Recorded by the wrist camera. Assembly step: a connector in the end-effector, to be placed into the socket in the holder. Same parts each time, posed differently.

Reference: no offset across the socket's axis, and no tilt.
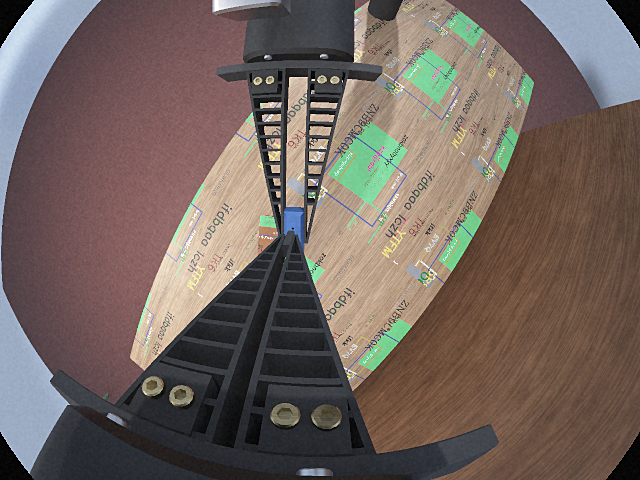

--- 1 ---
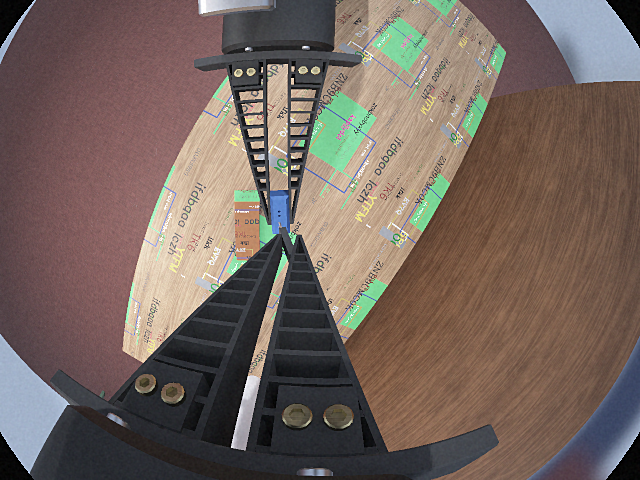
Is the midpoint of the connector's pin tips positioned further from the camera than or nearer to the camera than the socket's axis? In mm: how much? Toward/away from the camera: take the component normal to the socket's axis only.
Nearer, 1.4 mm
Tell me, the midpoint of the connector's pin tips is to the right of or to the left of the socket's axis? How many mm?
0.0 mm
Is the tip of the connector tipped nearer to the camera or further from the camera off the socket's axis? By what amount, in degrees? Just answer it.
Nearer, 13.1°
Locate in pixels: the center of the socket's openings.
[279, 213]
